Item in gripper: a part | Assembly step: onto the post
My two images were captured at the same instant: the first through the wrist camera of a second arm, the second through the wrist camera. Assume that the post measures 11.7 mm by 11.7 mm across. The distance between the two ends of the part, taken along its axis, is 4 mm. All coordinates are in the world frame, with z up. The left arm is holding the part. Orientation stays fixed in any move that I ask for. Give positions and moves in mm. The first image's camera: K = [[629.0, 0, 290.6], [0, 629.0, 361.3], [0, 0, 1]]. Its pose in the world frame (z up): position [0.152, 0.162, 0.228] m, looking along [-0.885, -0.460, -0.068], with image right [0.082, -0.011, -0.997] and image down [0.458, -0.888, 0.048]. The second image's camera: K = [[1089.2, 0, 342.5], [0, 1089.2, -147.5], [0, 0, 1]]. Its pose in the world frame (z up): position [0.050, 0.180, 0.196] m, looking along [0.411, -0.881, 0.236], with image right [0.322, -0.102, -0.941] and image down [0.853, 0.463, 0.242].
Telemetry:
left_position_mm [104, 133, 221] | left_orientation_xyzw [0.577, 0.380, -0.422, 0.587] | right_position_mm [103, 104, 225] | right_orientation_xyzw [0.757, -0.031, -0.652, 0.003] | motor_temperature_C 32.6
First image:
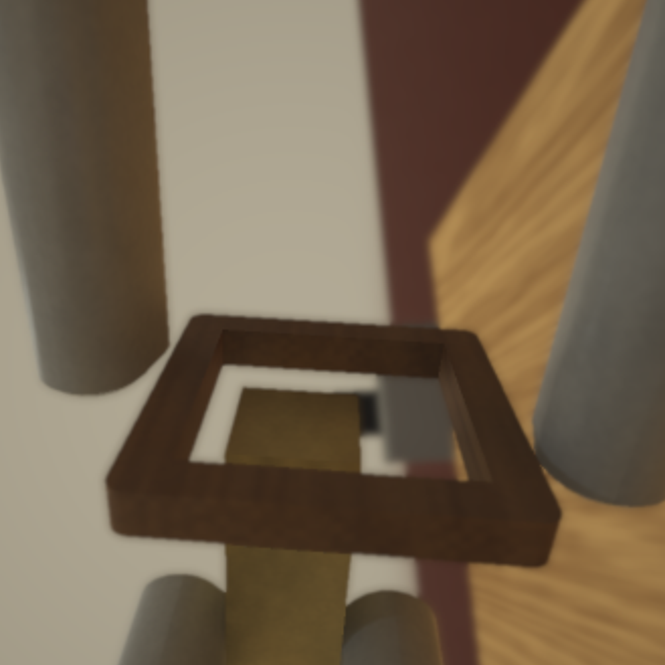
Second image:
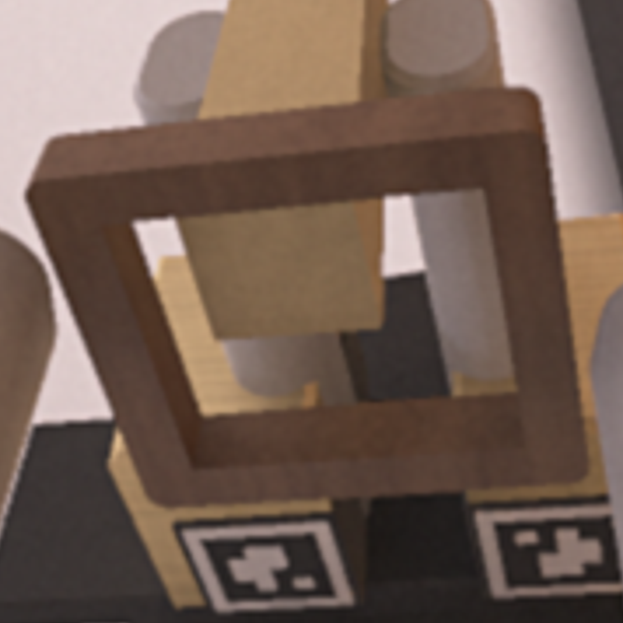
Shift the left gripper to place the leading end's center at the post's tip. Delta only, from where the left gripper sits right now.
[-2, 0, 3]
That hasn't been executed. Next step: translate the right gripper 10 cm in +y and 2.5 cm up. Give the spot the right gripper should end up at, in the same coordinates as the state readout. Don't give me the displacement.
[103, 204, 250]
